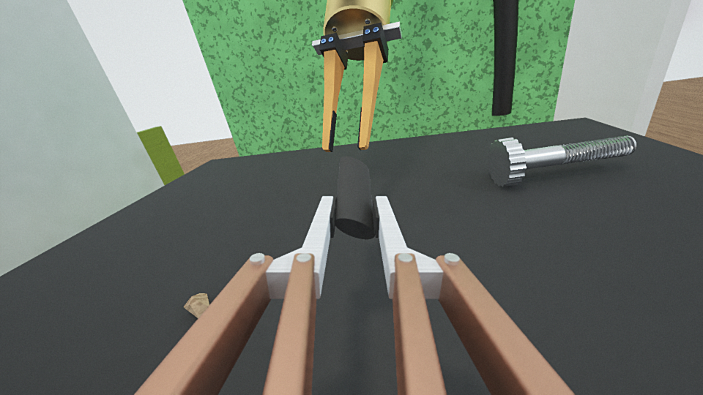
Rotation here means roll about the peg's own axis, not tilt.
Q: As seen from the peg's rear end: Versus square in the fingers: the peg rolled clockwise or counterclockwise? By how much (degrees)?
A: 30° clockwise
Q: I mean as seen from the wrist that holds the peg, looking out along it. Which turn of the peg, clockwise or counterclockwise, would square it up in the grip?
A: Counterclockwise
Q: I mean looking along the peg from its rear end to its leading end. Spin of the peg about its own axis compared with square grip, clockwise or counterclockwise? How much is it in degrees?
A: 30° clockwise
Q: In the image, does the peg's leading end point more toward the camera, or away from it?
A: Away
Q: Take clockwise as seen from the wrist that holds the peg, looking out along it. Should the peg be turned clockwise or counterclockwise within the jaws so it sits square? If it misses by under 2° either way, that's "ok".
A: Counterclockwise
